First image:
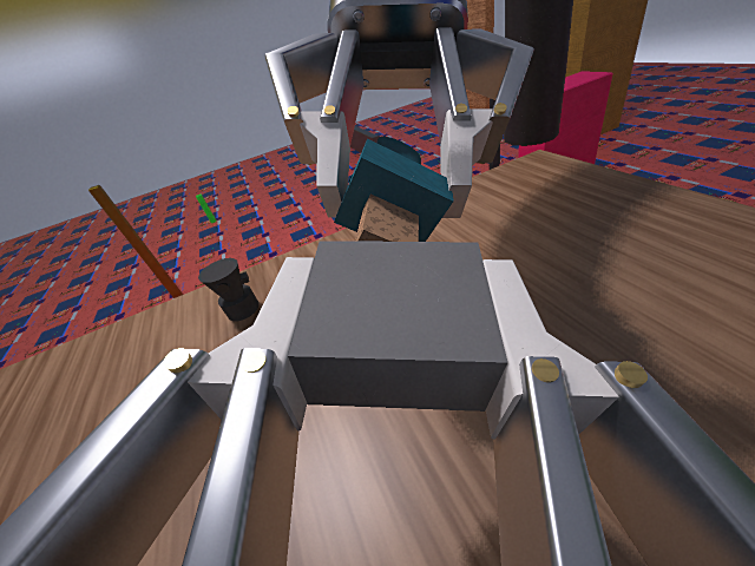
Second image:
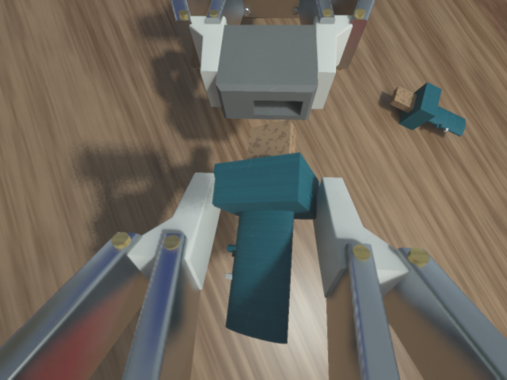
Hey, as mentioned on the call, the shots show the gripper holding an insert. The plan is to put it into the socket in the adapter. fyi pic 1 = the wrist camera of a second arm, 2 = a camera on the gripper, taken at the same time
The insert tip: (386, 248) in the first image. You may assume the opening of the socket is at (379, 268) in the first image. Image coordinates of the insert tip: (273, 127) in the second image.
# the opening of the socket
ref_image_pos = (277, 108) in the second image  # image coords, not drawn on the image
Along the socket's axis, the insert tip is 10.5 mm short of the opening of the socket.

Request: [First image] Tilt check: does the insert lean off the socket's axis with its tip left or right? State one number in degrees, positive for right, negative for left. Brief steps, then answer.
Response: Tip at (386, 248)
50 mm back along its center line: (395, 179)
If it were straight, that would be at (390, 173)
The difference has a component of 5.9 px right
At about 2.3 px/mm, that's 5.9 / 2.3 = 2.6 mm
Its tail end leans asin(2.6 / 50) = 3° that way, so its tip points left
Answer: -3
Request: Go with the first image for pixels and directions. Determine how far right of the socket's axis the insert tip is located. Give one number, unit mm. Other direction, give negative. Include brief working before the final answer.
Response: Tip at (386, 248), socket at (379, 268)
Gap along the axis ≈ 10.5 mm
Pushed straight in, it lands at (384, 270)
Its miss has a component of 5.8 px right
Scale that way ≈ 3.26 px/mm
Offset = 5.8 / 3.26 = 1.8 mm
Answer: +1.8
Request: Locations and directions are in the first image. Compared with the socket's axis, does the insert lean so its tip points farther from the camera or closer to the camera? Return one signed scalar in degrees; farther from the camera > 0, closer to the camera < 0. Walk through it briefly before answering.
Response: Tip at (386, 248)
50 mm back along its center line: (395, 179)
If it were straight, that would be at (390, 173)
The difference has a component of 4.6 px farther from the camera
At about 2.12 px/mm, that's 4.6 / 2.12 = 2.2 mm
Its tail end leans asin(2.2 / 50) = 3° that way, so its tip points closer to the camera
Answer: -3
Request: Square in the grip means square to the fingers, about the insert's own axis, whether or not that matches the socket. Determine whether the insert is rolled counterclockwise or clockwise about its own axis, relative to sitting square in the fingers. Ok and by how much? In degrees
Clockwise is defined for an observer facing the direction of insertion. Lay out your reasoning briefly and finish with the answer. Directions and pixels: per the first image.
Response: Across its tip, its midline runs from (359, 237) to (411, 259)
Square in the fingers, that would run from (357, 247) to (414, 249)
So it's rolled about 26° counterclockwise
Answer: Counterclockwise, 26 deg
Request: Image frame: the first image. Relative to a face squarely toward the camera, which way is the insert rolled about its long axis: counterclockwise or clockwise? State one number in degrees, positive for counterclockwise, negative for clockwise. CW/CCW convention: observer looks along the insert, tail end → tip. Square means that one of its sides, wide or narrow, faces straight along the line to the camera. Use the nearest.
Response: +19
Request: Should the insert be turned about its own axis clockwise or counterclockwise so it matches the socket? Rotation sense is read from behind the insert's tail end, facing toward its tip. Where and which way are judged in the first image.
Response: Clockwise
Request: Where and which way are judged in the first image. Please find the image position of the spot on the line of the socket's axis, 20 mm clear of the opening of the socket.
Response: (381, 229)
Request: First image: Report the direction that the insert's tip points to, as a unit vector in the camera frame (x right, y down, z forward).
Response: [-0.10, 0.68, -0.72]
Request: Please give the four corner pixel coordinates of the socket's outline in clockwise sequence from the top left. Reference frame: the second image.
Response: (253, 100), (303, 101), (299, 115), (253, 114)
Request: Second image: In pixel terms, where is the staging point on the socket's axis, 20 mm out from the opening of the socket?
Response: (276, 145)
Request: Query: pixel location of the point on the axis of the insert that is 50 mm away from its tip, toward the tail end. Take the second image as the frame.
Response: (263, 237)
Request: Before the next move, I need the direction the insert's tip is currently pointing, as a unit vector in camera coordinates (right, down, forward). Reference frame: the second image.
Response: [0.10, -0.95, 0.30]
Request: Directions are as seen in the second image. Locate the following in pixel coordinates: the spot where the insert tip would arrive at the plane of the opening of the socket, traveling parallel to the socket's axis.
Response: (273, 109)
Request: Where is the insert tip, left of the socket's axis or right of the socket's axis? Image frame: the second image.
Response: Left
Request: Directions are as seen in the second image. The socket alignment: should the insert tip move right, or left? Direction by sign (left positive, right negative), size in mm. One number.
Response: -1.8
